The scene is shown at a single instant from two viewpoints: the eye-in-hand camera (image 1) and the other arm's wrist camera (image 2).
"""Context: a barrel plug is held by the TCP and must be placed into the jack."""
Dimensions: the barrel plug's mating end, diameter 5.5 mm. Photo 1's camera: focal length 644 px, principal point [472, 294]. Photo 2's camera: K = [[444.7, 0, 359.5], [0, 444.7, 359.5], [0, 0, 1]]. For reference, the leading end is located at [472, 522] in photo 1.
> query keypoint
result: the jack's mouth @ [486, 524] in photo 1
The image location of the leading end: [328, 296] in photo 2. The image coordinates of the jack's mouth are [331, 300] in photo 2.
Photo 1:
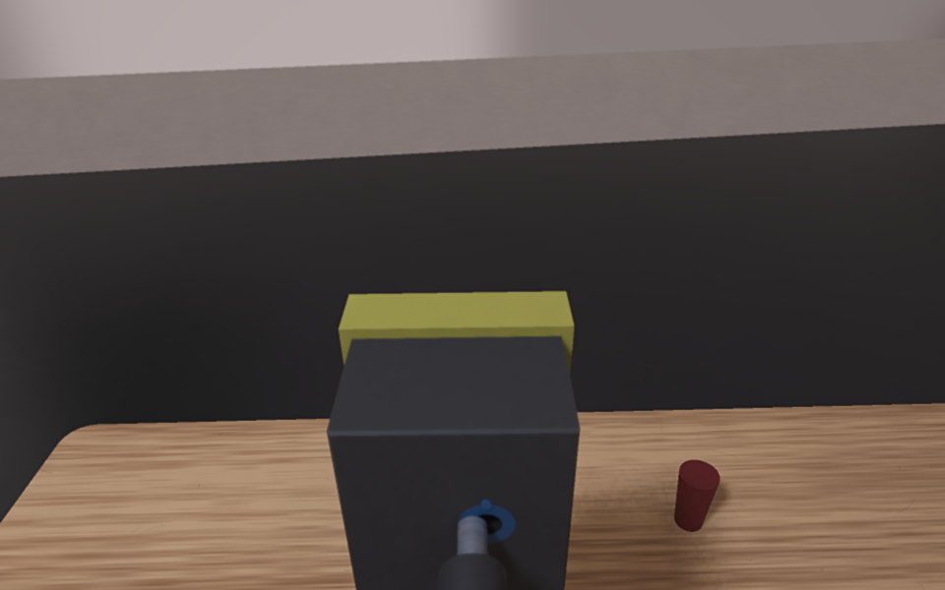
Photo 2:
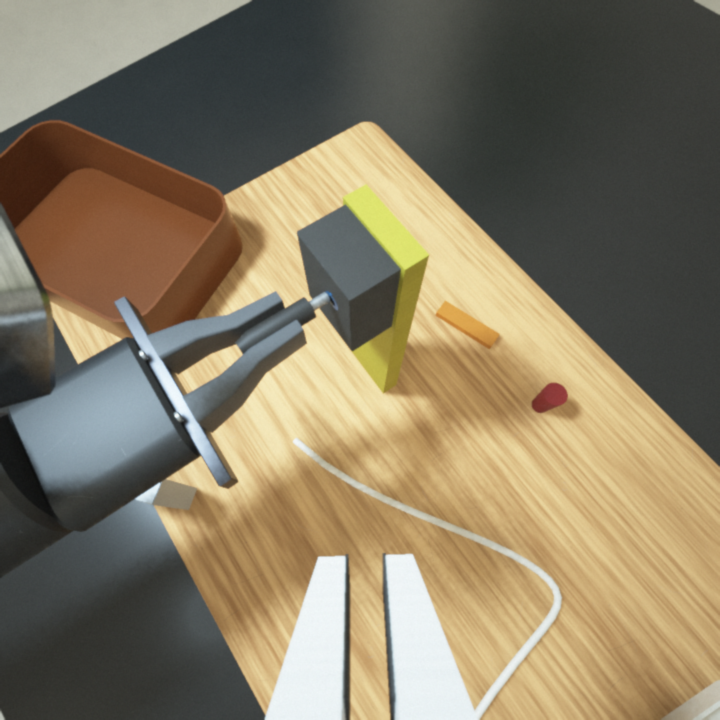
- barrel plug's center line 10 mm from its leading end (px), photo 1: [472, 569]
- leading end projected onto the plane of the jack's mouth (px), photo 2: [328, 295]
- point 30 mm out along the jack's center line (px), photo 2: [280, 332]

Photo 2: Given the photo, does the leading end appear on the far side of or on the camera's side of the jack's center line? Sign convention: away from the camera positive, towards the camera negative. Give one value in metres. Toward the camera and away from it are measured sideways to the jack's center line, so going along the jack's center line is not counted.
+0.0005
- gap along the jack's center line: 0.0001 m
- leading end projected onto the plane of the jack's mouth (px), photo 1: [472, 521]

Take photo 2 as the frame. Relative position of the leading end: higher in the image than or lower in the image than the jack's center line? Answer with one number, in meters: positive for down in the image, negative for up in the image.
-0.0028

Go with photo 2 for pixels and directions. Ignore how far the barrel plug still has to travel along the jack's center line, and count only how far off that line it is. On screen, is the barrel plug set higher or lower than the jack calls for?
higher
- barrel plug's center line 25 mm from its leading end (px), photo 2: [285, 322]
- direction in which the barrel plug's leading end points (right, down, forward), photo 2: [0.82, -0.53, 0.21]

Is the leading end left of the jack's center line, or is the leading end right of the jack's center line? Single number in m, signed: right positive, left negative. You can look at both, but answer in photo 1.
-0.0027

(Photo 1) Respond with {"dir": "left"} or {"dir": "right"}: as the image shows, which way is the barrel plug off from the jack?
{"dir": "left"}
